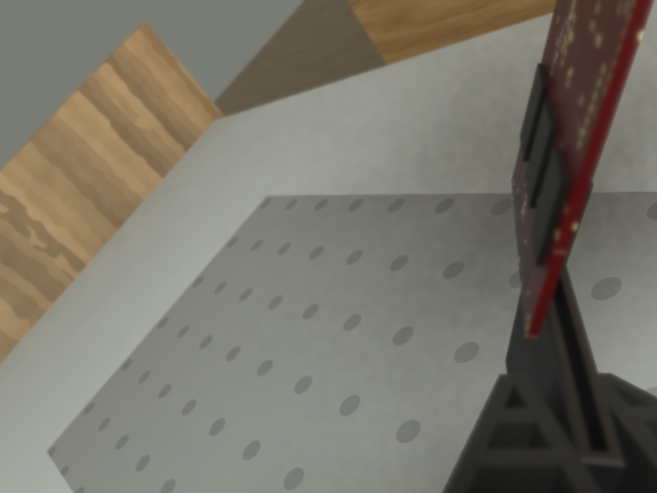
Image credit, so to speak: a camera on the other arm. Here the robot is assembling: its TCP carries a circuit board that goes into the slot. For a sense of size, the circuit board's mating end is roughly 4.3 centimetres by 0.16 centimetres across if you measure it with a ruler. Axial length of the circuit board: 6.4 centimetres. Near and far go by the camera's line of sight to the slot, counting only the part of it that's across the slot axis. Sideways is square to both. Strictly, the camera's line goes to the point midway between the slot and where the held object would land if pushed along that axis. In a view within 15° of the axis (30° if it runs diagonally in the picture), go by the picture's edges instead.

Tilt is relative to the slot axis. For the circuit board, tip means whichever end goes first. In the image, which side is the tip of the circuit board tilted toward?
Left

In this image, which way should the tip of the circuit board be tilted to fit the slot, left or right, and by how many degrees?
Right, 3 degrees

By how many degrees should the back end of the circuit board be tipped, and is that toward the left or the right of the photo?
3°, toward the left.

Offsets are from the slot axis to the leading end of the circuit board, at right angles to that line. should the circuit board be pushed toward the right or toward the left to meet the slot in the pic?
toward the right

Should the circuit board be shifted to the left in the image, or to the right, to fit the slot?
It should be shifted to the right.

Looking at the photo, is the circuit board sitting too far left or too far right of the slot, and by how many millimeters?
Too far left, 9 mm

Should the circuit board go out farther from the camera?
No

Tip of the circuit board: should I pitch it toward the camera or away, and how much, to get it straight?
Toward, 3°

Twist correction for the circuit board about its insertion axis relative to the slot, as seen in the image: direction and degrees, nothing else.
counterclockwise 2°

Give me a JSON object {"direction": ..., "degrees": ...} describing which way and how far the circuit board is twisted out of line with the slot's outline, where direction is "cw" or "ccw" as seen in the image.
{"direction": "cw", "degrees": 2}
